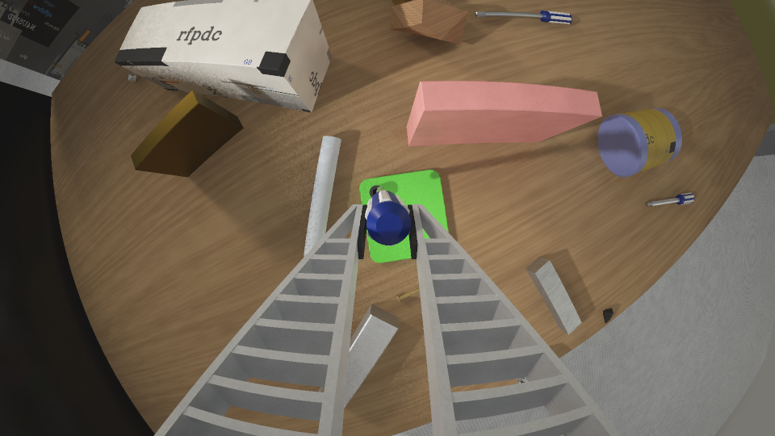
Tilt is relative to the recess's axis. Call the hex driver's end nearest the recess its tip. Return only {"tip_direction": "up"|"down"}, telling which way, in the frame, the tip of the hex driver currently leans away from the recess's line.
{"tip_direction": "up"}
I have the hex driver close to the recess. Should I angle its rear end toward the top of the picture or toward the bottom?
Top
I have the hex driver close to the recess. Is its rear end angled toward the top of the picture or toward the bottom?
Bottom
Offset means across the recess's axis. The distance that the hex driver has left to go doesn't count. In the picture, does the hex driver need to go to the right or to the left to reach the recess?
It needs to go to the left.
